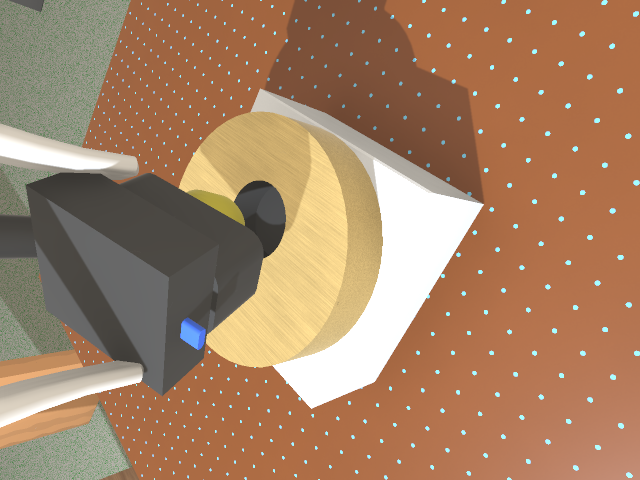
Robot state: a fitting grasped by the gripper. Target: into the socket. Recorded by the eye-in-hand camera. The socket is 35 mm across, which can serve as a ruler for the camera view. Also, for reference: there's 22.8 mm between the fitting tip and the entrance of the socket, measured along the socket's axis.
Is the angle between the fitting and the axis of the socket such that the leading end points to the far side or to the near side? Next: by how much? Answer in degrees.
far side, 8 degrees
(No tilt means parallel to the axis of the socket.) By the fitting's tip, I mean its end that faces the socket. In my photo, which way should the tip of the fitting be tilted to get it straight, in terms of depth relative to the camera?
Toward the camera
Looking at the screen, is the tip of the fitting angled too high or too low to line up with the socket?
Too high
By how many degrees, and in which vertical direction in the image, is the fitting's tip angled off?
26° up
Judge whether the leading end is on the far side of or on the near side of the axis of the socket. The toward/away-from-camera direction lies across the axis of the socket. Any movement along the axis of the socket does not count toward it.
near side
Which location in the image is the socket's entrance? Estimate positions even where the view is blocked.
(256, 219)
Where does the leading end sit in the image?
(224, 218)
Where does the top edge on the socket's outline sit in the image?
(259, 180)
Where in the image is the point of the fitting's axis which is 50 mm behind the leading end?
(121, 281)
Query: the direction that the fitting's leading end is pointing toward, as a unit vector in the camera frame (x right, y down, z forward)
[0.49, -0.43, 0.76]
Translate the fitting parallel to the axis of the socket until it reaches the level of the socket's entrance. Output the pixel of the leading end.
(265, 221)
